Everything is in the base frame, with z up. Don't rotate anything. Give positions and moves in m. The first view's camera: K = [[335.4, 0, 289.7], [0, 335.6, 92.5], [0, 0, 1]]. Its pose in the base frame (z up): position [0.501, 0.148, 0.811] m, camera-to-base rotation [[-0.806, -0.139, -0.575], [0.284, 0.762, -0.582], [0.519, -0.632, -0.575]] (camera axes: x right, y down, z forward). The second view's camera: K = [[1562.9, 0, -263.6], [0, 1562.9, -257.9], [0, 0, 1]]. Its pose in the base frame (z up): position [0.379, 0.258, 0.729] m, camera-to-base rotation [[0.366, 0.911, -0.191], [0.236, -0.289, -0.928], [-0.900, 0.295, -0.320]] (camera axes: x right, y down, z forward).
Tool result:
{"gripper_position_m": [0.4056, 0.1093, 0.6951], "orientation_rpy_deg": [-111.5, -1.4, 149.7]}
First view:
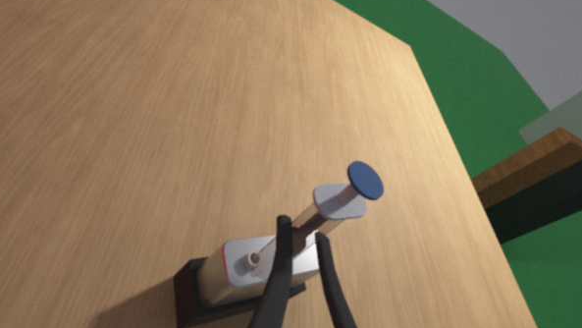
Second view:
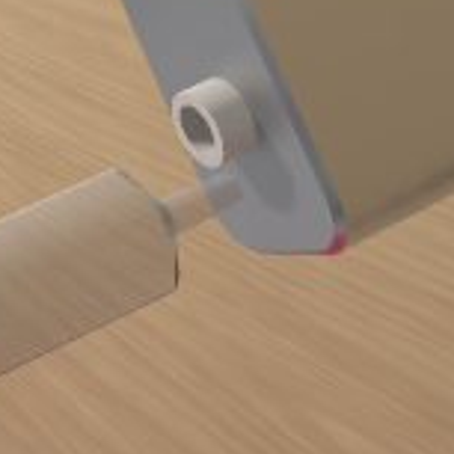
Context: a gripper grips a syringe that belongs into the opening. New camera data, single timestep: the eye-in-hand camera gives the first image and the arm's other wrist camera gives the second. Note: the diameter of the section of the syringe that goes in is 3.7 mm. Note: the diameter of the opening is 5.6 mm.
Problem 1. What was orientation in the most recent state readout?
[-111.5, -1.4, 149.7]
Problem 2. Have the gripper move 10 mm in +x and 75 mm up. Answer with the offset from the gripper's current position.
[0.0100, 0.0000, 0.0750]
